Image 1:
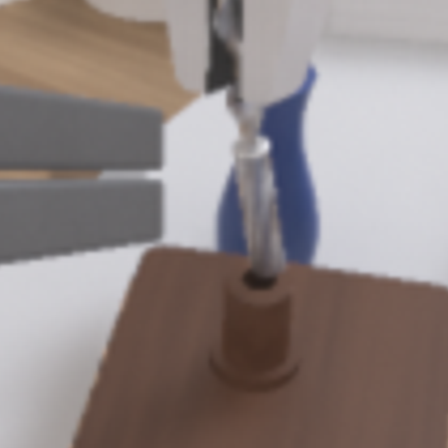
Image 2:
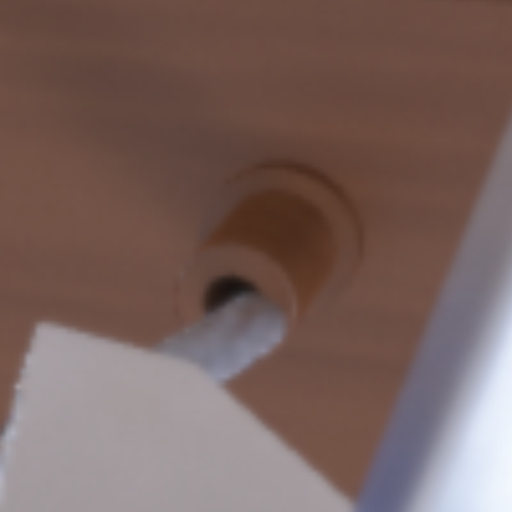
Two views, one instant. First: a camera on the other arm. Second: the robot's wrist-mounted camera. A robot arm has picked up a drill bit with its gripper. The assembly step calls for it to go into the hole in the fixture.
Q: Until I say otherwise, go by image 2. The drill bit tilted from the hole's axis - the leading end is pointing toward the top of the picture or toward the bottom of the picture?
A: down
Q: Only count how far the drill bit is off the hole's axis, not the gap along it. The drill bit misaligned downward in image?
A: Yes
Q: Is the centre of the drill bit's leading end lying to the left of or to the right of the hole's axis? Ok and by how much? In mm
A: right, 2 mm
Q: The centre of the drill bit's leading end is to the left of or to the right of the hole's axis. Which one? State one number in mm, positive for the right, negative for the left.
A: 2
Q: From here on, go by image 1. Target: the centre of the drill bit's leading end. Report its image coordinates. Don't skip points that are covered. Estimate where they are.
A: (268, 267)
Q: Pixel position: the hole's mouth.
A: (259, 278)
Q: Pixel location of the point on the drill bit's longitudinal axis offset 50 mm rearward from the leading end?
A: (230, 15)
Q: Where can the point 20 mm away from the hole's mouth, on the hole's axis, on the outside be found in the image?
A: (265, 181)
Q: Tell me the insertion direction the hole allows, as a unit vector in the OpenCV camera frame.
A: [-0.03, 0.79, 0.62]
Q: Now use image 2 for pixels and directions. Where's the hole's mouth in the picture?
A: (233, 305)
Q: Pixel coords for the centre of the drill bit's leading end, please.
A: (257, 321)
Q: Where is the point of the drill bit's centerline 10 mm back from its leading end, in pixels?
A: (218, 346)
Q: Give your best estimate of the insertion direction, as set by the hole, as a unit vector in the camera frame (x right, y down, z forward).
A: [0.37, -0.41, 0.84]
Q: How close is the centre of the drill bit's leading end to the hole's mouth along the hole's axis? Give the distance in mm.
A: 1 mm
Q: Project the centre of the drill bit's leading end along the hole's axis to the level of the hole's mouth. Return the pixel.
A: (259, 319)
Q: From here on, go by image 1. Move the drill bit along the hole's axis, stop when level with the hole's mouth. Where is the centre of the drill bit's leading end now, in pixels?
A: (268, 270)
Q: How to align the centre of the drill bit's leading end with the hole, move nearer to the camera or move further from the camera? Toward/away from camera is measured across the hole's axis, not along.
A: nearer
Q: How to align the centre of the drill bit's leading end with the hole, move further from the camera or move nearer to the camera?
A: nearer
